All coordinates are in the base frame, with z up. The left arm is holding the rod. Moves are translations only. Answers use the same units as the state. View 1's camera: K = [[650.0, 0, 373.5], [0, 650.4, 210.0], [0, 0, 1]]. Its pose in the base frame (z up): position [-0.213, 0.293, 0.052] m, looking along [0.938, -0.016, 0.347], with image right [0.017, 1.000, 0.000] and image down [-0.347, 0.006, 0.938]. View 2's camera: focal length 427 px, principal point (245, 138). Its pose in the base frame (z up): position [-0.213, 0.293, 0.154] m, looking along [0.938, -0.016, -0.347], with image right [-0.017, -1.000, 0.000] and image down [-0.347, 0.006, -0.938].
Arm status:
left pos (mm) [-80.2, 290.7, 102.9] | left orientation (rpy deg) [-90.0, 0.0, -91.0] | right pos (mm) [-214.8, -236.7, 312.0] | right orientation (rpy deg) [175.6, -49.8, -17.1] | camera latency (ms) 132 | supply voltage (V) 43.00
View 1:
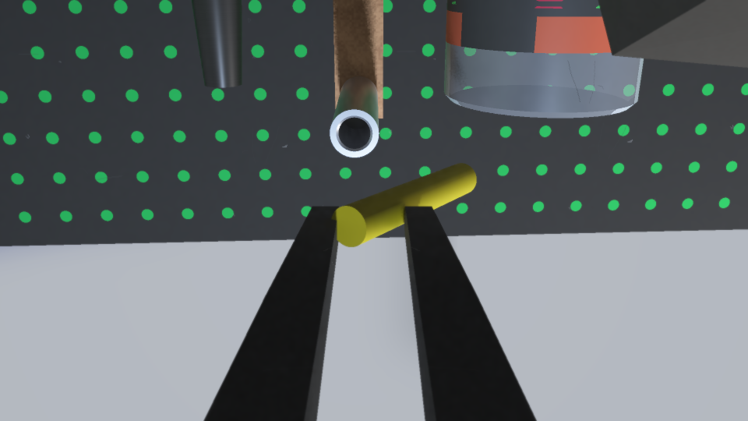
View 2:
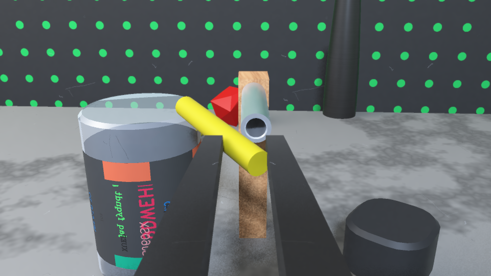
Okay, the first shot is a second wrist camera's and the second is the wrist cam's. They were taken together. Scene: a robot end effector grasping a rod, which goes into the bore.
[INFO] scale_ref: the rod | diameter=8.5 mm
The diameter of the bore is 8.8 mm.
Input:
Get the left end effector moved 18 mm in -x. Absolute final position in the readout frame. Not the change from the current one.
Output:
[-98.2, 290.7, 102.9]
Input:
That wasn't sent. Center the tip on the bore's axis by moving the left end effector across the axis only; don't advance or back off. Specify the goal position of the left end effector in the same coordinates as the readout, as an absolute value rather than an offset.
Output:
[-80.7, 261.5, 91.7]
